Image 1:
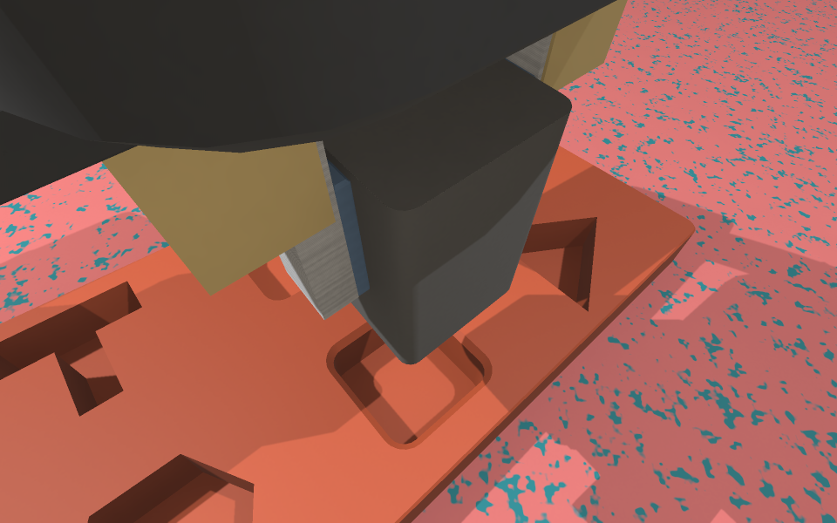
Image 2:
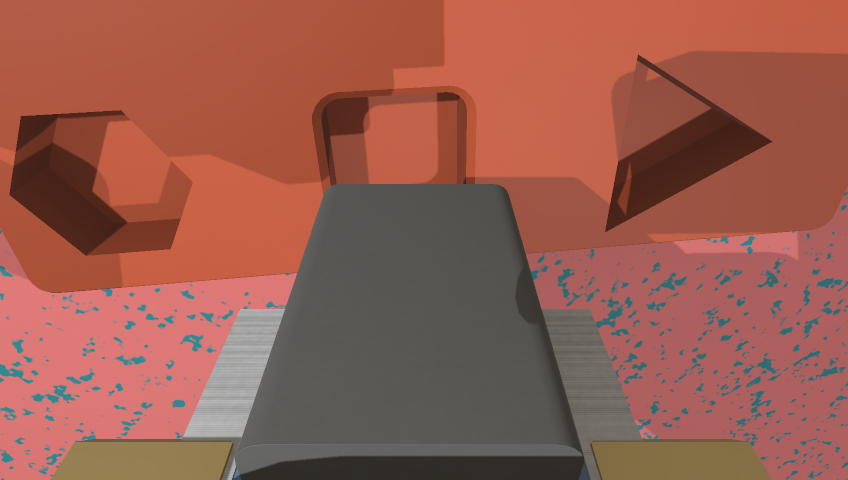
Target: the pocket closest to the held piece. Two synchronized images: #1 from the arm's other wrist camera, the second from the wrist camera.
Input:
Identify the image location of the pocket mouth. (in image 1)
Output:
(409, 363)
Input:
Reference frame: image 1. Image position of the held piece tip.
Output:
(418, 277)
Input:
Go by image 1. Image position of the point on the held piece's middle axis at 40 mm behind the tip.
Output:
(418, 136)
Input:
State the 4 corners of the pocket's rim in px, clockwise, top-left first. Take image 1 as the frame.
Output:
(326, 356), (414, 295), (492, 369), (402, 449)
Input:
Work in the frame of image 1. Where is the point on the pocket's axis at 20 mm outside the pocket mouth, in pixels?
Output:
(411, 327)
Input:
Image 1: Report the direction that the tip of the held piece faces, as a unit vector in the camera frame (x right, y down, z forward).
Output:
[0.00, 0.56, 0.83]
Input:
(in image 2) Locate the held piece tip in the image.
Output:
(416, 259)
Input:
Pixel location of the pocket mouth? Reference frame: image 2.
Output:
(398, 167)
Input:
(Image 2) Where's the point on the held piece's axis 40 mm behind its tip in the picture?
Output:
(412, 468)
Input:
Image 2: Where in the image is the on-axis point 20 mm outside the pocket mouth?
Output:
(403, 203)
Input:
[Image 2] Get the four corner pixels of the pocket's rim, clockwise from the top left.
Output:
(317, 102), (468, 93), (466, 223), (336, 233)
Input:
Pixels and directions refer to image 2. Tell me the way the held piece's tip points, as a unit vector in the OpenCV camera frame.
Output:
[0.00, -0.57, 0.82]
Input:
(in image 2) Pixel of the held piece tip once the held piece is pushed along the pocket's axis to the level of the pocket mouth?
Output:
(402, 169)
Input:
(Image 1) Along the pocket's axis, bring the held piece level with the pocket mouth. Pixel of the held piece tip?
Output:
(412, 362)
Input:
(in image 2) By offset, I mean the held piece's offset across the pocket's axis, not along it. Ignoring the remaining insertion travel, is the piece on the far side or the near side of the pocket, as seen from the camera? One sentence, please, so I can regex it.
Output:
It is on the far side.
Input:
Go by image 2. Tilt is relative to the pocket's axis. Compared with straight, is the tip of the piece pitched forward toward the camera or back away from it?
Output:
The tip is pitched forward toward the camera.
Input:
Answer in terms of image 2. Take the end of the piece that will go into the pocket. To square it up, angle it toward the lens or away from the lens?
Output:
Away from the lens
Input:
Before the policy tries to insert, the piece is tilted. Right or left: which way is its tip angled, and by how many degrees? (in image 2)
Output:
Right, 6 degrees
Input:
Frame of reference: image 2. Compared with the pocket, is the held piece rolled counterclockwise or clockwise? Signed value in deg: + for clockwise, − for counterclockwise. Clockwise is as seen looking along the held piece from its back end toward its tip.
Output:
2
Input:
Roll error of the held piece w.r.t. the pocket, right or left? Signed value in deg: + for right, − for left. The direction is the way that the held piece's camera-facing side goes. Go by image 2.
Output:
2
